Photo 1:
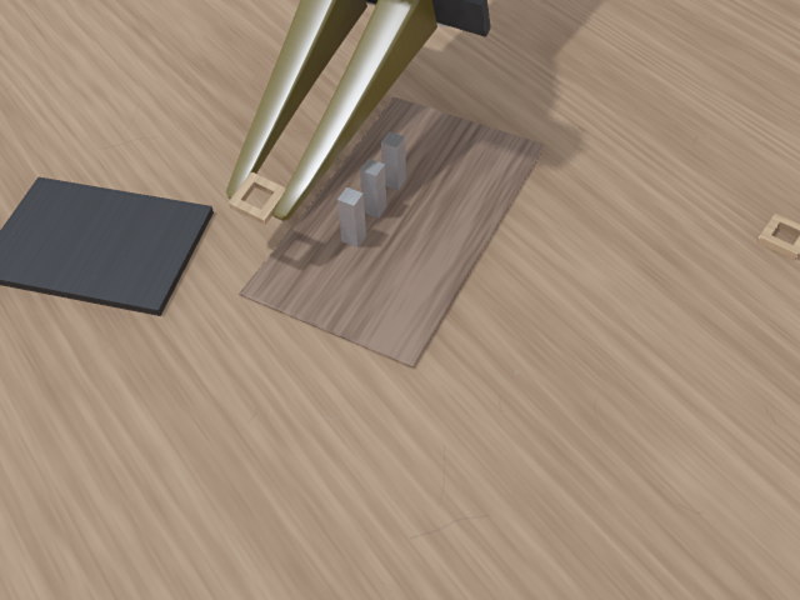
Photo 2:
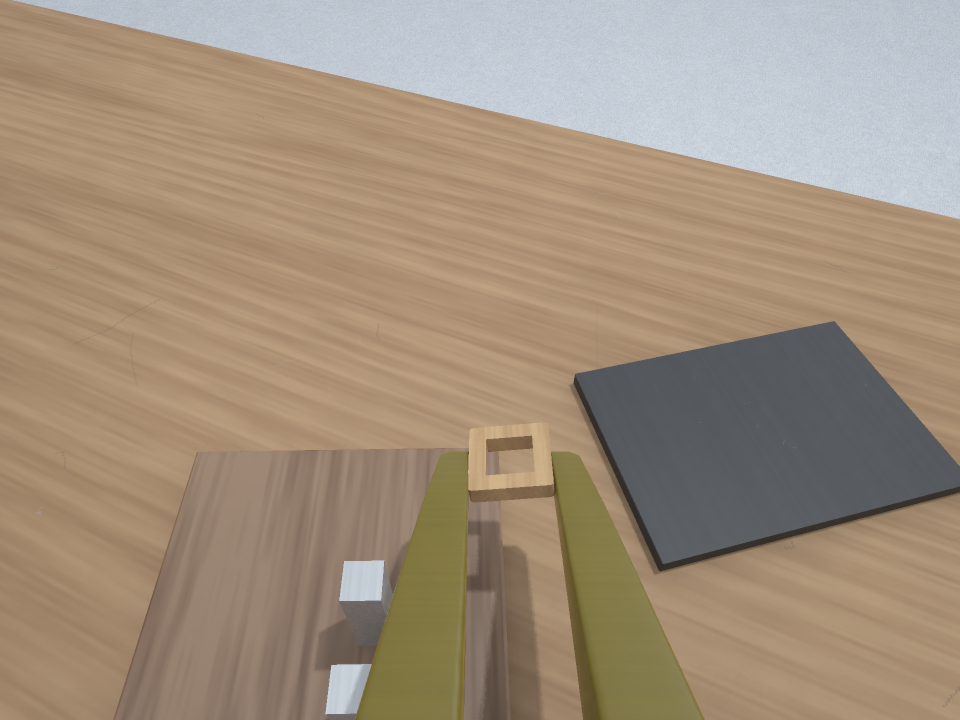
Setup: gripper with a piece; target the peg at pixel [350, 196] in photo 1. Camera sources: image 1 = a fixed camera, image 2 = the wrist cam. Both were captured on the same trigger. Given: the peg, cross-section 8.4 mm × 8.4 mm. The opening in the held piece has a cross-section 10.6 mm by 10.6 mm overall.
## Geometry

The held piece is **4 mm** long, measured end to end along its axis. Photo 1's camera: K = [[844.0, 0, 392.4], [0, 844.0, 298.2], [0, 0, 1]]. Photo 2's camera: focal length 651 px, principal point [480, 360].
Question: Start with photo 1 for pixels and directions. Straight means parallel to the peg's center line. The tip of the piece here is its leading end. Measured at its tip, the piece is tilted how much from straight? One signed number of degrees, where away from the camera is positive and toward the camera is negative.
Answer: +12°

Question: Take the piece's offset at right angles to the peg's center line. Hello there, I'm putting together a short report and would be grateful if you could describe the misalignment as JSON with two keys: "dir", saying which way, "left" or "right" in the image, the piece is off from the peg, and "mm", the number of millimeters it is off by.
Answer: {"dir": "left", "mm": 39.6}

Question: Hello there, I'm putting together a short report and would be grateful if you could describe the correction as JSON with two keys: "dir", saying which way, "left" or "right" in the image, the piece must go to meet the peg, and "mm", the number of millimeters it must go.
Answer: {"dir": "right", "mm": 39.6}

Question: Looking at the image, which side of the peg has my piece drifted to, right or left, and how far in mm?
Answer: Left, 39.6 mm
